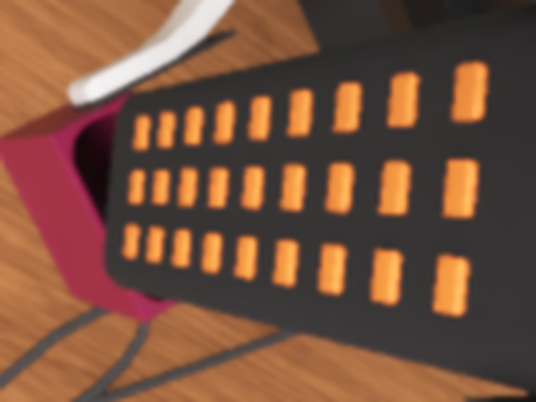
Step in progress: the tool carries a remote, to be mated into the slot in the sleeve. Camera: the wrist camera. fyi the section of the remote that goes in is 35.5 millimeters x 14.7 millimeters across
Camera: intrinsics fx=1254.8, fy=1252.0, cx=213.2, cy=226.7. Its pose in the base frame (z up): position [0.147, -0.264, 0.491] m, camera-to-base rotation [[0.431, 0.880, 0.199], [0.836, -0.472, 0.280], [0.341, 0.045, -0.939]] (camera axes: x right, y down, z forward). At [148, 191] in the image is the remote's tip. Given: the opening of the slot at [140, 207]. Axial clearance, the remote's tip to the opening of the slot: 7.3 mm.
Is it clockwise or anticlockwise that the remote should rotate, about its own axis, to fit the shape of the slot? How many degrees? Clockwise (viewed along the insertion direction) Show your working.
Across its tip, its midline runs from [138, 287] to [157, 95]
Matched to the slot, that would run from [190, 275] to [104, 104]
So it's rolled about 34° clockwise
=> Anticlockwise, 34°
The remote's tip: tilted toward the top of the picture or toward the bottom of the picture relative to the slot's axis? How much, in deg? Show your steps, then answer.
Tip at [148, 191]
50 mm back along its center line: [260, 193]
If it were straight, that would be at [262, 196]
The difference has a component of 3.8 px toward the top of the picture
At about 7.1 px/mm, that's 3.8 / 7.1 = 0.5 mm
Its rear end leans asin(0.5 / 50) = 1° that way, so its tip points toward the bottom of the picture
=> Down, 1°
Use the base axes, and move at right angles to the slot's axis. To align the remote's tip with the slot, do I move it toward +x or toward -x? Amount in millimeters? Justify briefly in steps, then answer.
Move toward the bottom of the picture ≈ 3.0 mm, along [0.85, -0.52, 0.00]
Move away from the viewer ≈ 1.2 mm, along [0.52, 0.85, -0.03]
x: 3.0 × 0.85 + 1.2 × 0.52 = 3.2 mm
=> +x, 3.2 mm
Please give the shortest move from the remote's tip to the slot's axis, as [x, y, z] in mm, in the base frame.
[3.2, -0.5, 0.0]
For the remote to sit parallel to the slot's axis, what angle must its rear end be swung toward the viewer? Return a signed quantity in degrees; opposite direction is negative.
0
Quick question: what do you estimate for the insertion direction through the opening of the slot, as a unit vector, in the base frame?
[-0.01, -0.03, -1.00]
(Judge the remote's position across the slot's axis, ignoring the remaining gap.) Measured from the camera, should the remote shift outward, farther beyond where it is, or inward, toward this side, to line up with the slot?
Outward
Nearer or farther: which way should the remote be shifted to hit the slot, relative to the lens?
Farther
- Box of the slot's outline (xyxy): [71, 112, 206, 301]
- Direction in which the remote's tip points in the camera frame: [-0.37, -0.03, 0.93]
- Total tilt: 1°
